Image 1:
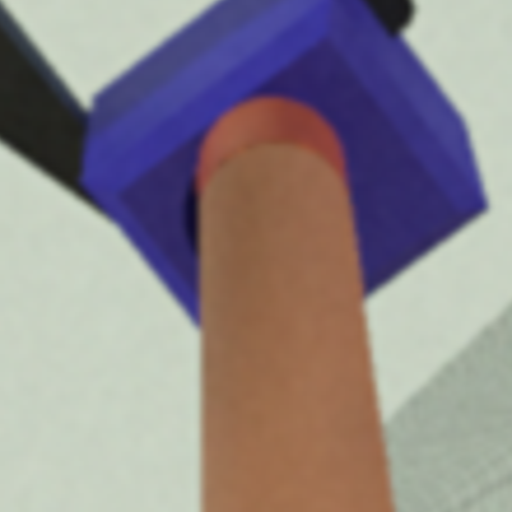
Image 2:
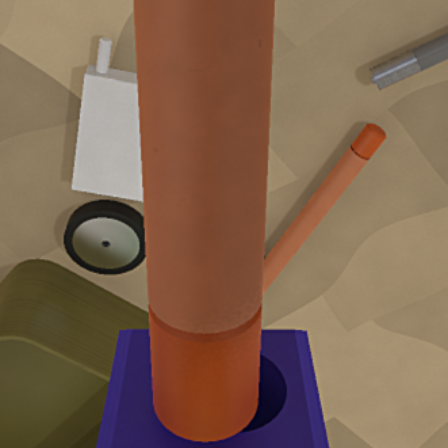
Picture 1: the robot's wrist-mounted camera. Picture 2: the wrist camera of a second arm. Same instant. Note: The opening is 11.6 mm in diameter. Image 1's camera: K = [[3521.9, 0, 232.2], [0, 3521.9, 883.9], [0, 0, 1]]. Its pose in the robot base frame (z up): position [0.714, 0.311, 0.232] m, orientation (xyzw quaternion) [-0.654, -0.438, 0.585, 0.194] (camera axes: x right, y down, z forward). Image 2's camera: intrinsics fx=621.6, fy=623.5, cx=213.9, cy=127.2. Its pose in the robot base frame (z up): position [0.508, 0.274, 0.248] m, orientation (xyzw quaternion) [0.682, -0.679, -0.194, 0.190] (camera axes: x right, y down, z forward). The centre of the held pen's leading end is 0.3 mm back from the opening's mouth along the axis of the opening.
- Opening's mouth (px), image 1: (260, 214)
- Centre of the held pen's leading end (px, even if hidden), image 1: (271, 166)
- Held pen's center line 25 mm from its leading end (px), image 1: (278, 262)
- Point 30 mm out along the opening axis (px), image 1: (268, 336)
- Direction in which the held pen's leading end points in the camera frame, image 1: [-0.01, -0.44, 0.90]
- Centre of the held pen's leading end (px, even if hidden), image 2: (205, 403)
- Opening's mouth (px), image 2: (232, 386)
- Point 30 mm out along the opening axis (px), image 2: (237, 131)
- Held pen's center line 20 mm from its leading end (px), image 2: (205, 240)
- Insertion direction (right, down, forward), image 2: [0.00, 0.91, 0.41]
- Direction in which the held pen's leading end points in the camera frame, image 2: [0.00, 0.91, 0.41]
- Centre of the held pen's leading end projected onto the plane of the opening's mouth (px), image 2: (205, 405)
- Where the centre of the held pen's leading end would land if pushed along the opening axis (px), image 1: (271, 165)
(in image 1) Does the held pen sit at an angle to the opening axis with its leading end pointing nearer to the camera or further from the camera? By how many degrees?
0°
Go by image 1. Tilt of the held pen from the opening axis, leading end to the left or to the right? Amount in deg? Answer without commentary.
0°
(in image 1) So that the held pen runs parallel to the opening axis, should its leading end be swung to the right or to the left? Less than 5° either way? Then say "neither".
neither
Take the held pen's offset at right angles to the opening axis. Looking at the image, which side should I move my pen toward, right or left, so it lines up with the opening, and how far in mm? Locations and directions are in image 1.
Left, 1.0 mm
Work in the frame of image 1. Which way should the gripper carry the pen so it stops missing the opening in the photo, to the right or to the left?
It should carry it to the left.
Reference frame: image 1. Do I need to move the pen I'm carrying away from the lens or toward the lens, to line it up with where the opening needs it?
I need to move it away from the lens.
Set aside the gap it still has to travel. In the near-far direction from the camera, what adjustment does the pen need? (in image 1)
Move it farther from the camera.
